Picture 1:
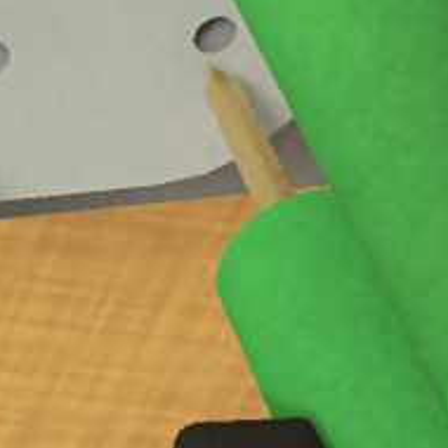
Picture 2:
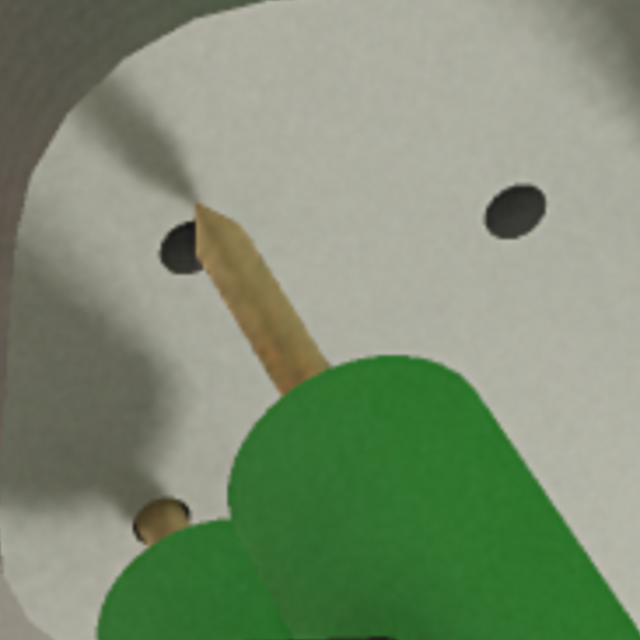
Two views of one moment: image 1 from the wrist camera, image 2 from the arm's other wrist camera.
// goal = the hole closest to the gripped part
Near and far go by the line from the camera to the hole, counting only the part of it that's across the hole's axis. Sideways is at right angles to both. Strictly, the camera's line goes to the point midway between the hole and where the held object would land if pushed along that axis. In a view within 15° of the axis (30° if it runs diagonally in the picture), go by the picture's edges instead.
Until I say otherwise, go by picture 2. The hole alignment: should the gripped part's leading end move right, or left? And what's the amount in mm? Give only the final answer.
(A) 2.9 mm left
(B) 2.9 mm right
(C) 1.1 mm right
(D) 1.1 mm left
D
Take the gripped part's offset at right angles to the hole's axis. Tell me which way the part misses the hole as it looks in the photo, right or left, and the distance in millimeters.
Right, 1.1 millimeters
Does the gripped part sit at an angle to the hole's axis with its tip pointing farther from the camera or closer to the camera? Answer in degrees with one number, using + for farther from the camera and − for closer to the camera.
-2
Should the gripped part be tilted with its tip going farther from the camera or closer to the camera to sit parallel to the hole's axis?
farther
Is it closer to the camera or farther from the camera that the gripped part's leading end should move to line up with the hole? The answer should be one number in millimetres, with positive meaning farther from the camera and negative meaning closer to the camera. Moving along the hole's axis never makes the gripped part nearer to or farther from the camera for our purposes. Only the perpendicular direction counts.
1.6
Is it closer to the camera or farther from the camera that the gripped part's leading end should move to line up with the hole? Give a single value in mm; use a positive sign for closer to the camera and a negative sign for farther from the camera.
-1.6
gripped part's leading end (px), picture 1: (209, 65)
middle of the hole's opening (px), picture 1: (215, 35)
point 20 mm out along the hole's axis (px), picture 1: (318, 242)
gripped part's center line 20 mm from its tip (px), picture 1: (307, 264)
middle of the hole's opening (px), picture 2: (190, 247)
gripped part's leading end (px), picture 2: (198, 206)
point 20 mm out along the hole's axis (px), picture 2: (344, 501)
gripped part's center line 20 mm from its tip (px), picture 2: (360, 471)
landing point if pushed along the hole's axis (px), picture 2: (197, 204)
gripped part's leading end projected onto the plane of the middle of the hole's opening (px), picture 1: (208, 63)
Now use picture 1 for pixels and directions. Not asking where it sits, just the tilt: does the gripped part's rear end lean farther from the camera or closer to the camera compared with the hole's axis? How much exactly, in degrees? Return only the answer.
2 degrees closer
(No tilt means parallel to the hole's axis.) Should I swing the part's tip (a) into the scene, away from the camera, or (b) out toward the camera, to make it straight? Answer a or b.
b
